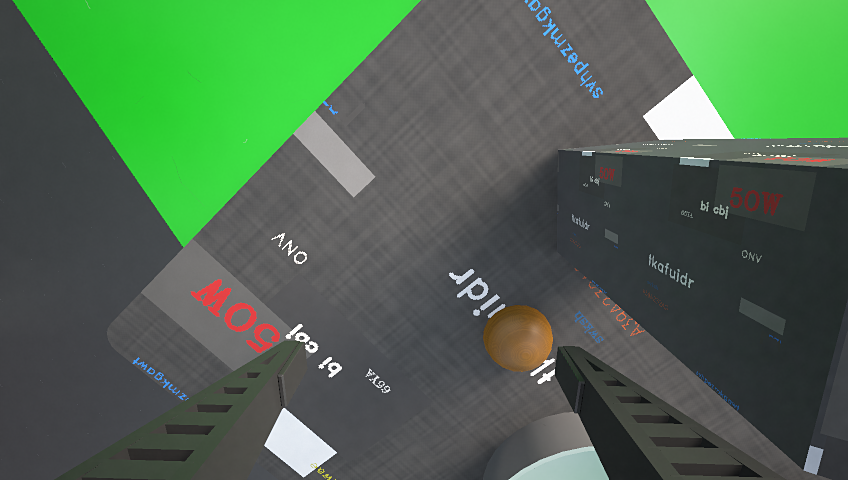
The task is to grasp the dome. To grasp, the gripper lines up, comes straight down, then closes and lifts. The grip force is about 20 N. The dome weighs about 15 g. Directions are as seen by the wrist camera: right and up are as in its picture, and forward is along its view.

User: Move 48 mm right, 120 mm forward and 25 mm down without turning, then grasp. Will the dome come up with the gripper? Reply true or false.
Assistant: false

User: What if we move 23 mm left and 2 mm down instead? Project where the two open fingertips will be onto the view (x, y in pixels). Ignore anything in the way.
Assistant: [226, 361] and [473, 366]

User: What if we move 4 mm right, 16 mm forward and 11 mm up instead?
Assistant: [333, 306] and [549, 310]
